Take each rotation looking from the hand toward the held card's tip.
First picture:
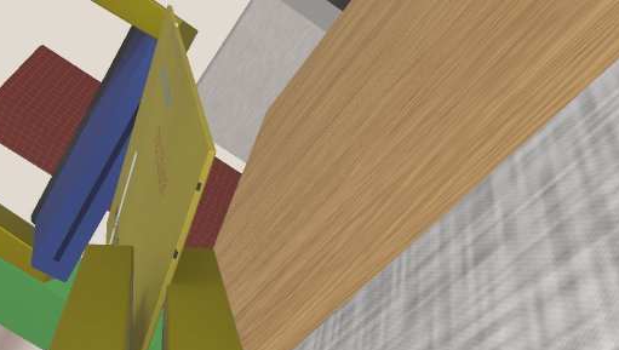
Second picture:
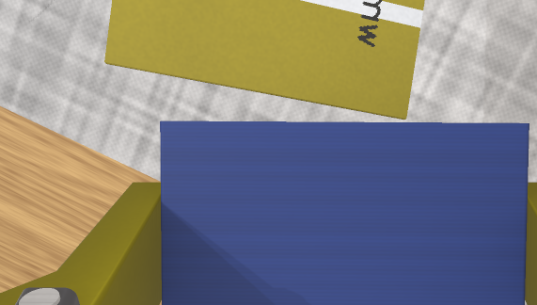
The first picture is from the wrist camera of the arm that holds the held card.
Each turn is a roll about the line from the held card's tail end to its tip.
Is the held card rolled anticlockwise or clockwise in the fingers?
clockwise
